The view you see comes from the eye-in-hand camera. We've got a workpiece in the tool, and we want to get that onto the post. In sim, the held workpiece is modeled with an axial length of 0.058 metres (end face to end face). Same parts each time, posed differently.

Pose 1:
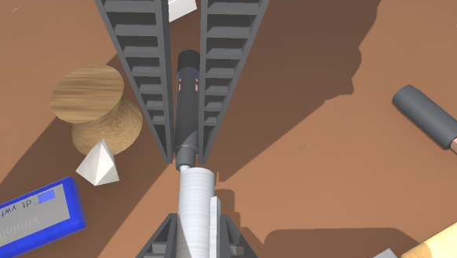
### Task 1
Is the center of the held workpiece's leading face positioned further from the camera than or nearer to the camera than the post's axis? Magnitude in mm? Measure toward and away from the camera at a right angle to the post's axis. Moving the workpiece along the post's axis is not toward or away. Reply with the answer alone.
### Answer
nearer, 3.5 mm
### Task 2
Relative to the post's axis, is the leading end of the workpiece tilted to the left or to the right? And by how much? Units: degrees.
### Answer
0°
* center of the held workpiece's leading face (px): (197, 176)

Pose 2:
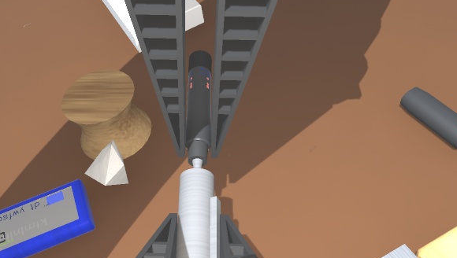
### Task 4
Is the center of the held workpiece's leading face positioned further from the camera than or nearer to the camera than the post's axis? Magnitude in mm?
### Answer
0.0 mm
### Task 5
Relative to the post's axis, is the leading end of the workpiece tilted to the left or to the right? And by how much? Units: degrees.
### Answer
0°
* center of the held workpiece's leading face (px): (197, 177)

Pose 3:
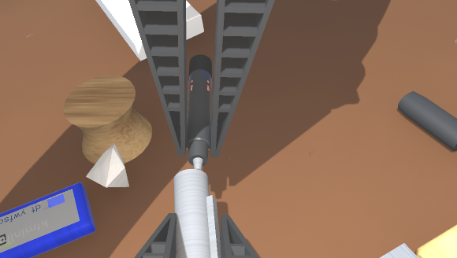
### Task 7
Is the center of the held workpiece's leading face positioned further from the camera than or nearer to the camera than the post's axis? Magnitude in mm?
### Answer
nearer, 0.2 mm
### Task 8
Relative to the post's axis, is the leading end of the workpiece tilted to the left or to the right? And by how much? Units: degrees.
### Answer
left, 4°
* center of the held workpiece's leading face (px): (190, 178)

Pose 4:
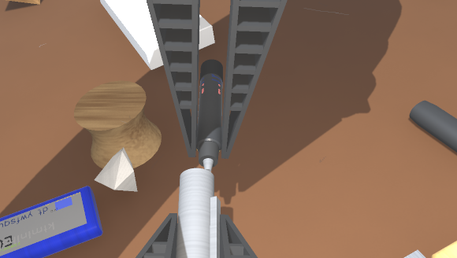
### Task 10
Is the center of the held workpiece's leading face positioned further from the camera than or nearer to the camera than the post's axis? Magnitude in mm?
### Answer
further, 0.4 mm
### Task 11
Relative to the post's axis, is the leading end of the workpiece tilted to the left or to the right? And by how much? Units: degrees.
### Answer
left, 1°
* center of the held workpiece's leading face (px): (197, 177)

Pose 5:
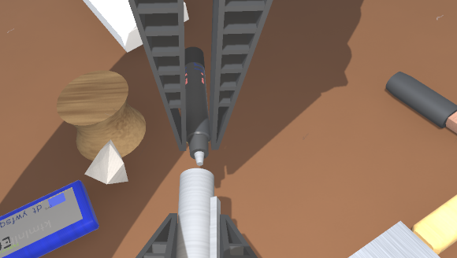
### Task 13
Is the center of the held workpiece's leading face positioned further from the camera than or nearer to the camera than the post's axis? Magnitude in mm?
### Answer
nearer, 3.0 mm
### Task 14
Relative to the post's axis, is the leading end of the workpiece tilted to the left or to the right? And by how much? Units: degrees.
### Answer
right, 4°
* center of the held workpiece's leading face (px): (197, 177)

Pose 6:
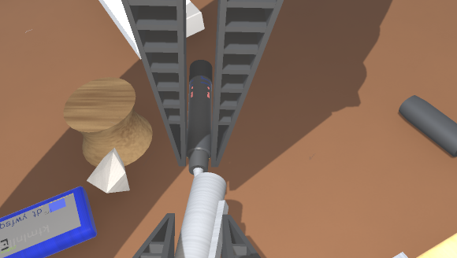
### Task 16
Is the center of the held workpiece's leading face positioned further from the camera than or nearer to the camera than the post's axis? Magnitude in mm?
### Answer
nearer, 0.5 mm
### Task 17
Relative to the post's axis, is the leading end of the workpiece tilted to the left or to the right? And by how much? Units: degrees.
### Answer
right, 9°
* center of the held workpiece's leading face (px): (209, 183)

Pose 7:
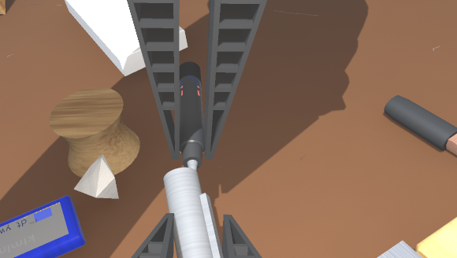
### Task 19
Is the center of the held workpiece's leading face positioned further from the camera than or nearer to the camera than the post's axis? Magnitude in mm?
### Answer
0.0 mm
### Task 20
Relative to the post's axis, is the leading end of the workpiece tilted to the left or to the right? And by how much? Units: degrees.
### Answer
left, 9°
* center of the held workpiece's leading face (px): (180, 176)

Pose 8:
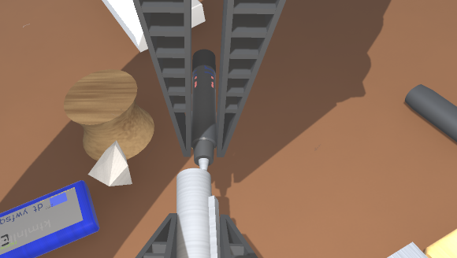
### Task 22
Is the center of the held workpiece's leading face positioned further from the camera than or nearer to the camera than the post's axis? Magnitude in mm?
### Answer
further, 1.5 mm
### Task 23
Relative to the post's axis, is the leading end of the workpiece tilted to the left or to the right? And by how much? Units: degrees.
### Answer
left, 2°
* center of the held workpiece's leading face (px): (193, 177)
